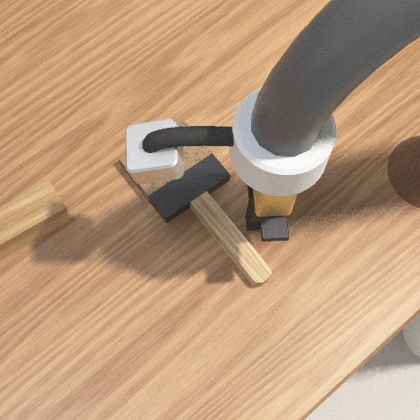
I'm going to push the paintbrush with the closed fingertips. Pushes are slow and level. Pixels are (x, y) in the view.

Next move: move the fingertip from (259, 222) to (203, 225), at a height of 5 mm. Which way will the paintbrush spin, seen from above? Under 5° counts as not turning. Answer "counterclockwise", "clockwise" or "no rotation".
clockwise
